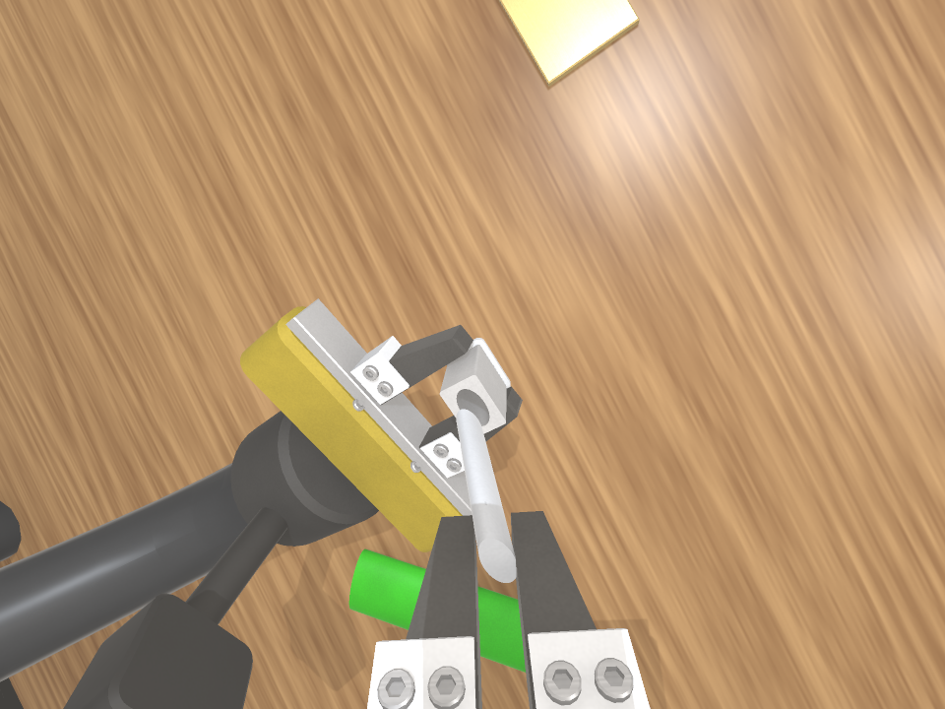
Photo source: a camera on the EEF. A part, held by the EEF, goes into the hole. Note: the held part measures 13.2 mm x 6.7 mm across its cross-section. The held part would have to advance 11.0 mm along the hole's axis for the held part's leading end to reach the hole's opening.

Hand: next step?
Swing the part's back end 10° left and 3° away from the camera, pivoting on its tip. Twist it 6° counterclockwise, as seen from its back end. Then slide it straight in.

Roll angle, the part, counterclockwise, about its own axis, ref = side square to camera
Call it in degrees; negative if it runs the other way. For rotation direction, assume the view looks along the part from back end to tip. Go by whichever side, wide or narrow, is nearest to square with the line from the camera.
15

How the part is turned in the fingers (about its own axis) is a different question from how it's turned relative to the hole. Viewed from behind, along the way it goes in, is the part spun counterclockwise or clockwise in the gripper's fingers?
counterclockwise

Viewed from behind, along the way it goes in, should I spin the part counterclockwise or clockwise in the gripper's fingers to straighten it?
clockwise

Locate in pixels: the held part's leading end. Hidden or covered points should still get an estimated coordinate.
(469, 426)

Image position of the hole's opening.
(473, 407)

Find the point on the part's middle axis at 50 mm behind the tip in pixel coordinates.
(495, 549)

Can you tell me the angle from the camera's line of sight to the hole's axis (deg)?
30°

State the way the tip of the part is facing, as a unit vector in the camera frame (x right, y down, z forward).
[-0.10, -0.37, 0.92]

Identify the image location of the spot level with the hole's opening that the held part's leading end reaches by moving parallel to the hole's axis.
(472, 408)

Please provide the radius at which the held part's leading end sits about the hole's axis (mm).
0.3 mm

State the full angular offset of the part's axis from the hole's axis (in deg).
10°
